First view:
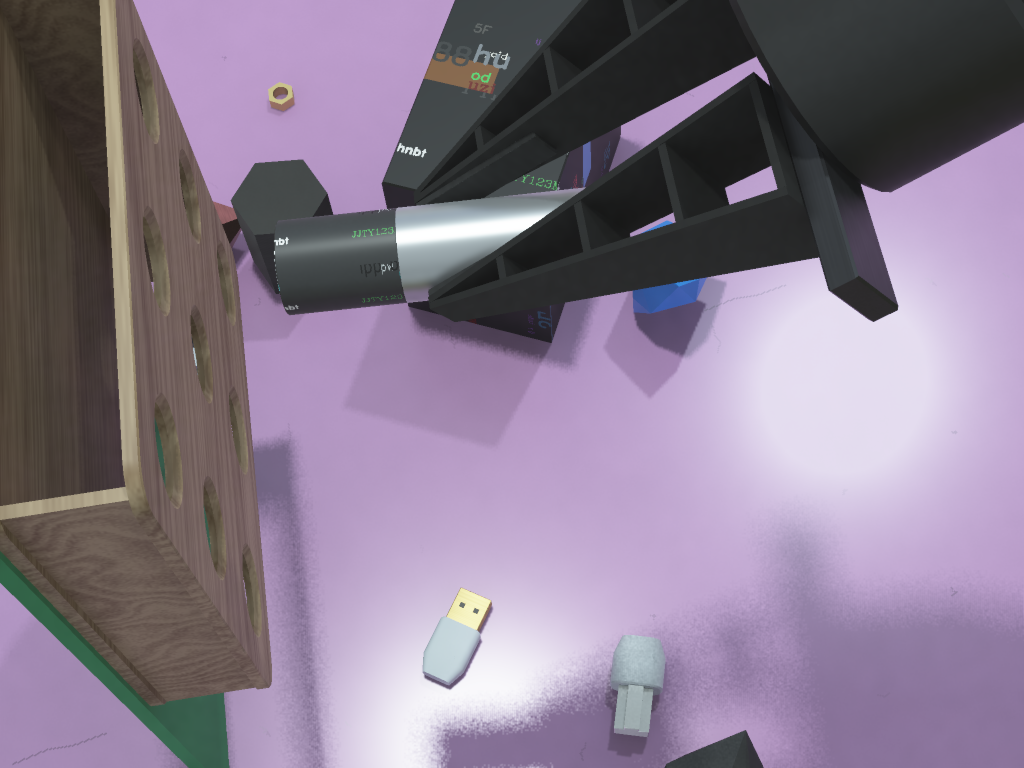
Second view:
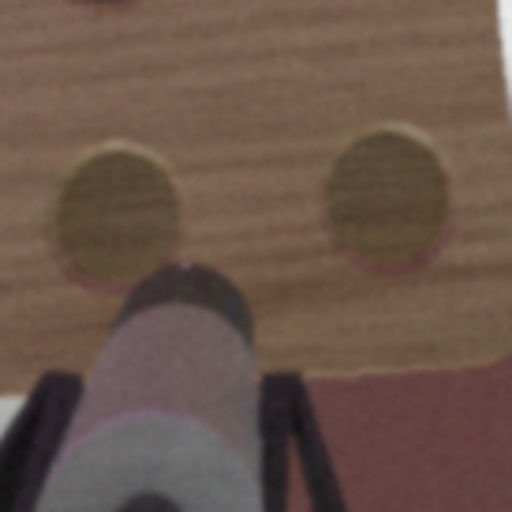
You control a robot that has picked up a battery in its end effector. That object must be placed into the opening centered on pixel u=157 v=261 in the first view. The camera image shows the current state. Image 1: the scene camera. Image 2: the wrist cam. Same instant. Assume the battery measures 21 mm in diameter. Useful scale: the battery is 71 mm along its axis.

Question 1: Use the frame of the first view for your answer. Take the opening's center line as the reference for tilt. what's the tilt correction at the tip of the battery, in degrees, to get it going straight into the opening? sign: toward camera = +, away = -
+4°

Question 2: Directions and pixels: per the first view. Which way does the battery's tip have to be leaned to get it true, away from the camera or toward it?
Toward

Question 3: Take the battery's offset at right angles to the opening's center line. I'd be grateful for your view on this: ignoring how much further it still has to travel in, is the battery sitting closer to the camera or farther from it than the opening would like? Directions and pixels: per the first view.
closer

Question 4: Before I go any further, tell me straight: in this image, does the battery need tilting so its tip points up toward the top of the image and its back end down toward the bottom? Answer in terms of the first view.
No

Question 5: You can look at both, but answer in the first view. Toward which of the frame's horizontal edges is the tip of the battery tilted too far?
Toward the top edge
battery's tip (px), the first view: [283, 268]
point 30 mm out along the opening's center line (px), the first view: [285, 241]
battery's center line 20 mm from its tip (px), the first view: [372, 258]
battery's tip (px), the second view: [184, 336]
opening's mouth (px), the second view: [115, 217]
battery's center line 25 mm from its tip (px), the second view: [175, 387]
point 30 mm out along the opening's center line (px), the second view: [80, 243]
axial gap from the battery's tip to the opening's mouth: 30.6 mm
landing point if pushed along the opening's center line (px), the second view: [205, 296]
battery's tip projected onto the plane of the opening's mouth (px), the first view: [145, 289]
